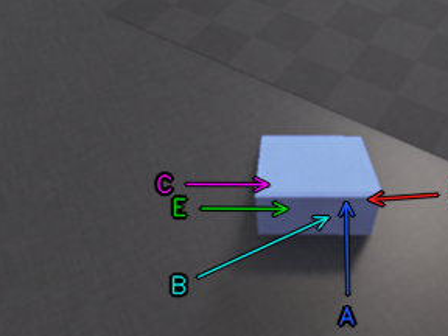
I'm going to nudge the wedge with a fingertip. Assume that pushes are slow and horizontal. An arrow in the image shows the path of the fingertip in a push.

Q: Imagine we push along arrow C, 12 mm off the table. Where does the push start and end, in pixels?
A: From (186, 184) to (267, 184)

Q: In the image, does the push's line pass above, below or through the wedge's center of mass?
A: Through it

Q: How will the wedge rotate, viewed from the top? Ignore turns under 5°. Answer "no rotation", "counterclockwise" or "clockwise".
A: no rotation
